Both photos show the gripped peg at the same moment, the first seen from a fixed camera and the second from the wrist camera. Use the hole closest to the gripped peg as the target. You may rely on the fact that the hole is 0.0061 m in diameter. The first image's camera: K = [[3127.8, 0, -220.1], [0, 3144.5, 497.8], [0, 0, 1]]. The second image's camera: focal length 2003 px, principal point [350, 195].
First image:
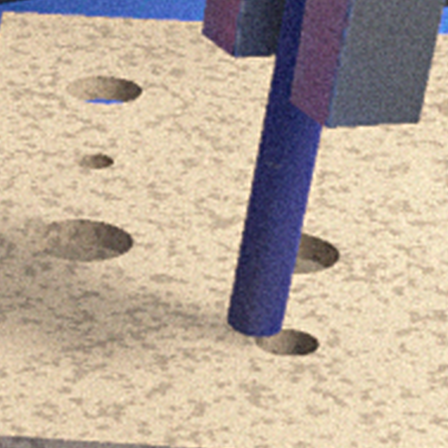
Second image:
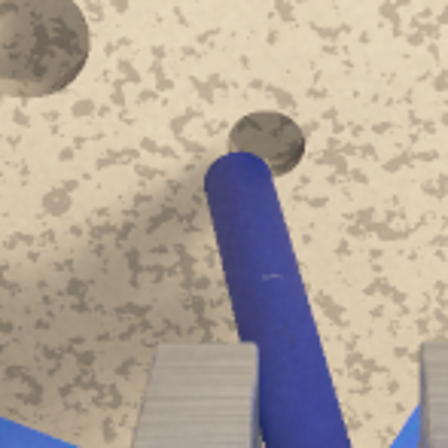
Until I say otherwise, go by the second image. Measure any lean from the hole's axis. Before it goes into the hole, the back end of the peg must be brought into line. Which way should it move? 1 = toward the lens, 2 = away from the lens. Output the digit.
2
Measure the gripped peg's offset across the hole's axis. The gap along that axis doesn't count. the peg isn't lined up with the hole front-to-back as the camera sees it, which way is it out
back, away from the camera
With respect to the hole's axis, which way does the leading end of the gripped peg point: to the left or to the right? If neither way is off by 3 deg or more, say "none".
left
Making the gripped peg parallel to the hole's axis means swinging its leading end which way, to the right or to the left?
right
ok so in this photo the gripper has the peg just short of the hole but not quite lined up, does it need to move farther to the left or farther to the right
farther to the right
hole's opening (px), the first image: [287, 342]
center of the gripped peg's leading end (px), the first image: [254, 321]
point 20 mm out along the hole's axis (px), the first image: [304, 146]
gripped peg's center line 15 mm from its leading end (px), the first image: [280, 187]
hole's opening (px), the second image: [266, 144]
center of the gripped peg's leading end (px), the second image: [237, 181]
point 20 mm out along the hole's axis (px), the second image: [259, 284]
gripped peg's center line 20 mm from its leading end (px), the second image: [274, 319]
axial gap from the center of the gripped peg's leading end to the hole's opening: 1.6 mm
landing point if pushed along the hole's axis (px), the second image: [238, 171]
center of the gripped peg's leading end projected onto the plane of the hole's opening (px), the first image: [253, 336]
